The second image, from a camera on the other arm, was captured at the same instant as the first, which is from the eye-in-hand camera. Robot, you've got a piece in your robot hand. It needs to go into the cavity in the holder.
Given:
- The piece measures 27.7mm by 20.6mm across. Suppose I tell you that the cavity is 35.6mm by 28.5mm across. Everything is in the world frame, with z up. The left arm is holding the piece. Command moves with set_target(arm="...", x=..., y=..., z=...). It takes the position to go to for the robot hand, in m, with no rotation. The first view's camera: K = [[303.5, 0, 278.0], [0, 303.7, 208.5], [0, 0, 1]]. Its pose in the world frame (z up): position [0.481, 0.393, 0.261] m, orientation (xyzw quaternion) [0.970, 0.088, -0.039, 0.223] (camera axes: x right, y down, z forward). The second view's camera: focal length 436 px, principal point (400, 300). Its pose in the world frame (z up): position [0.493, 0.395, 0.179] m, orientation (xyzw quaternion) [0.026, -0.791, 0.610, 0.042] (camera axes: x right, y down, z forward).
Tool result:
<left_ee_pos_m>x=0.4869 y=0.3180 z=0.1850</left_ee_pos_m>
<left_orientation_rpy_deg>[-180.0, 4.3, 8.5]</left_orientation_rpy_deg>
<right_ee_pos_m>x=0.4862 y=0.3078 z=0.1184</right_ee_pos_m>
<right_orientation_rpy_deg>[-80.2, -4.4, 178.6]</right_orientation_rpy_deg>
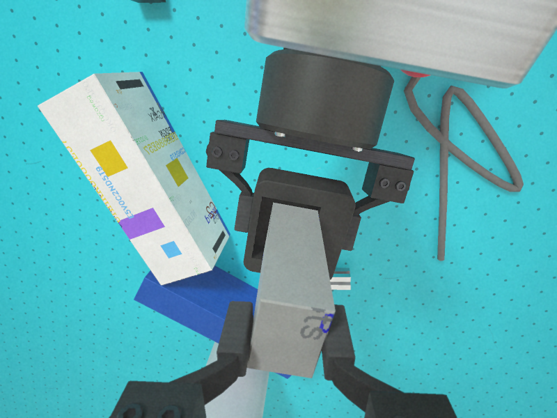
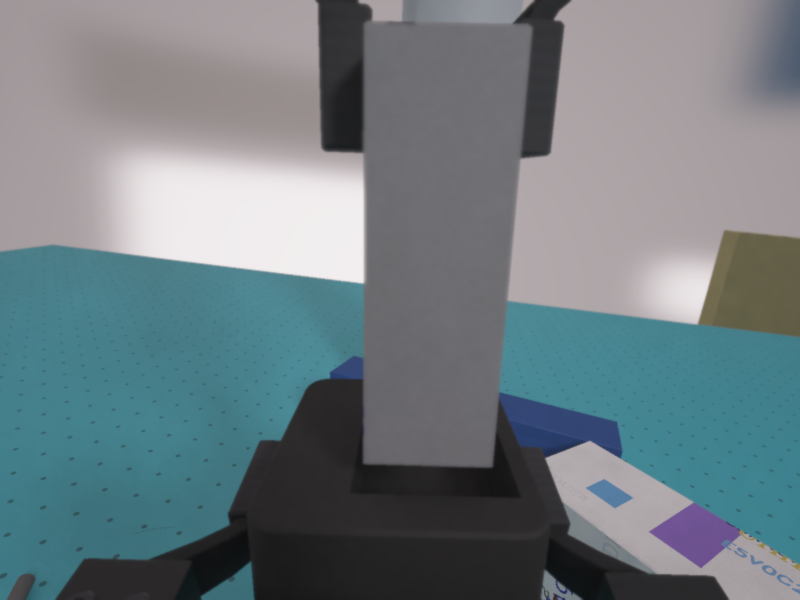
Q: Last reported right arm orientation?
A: [-80.2, -4.4, 178.6]
